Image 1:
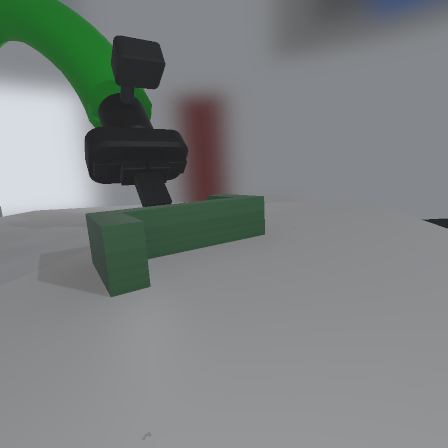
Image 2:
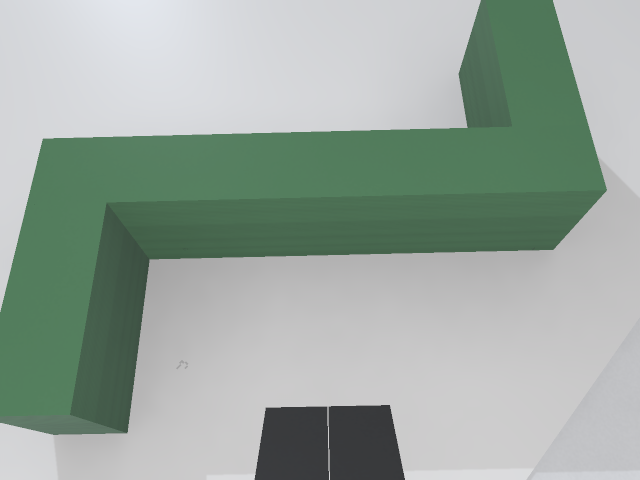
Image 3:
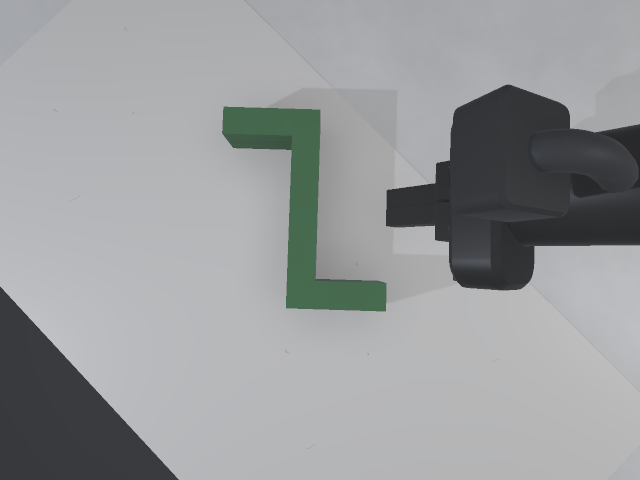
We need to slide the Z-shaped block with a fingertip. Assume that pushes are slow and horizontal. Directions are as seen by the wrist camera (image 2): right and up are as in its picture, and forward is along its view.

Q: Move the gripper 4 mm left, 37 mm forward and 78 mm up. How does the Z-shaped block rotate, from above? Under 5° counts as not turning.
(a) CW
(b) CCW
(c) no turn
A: c
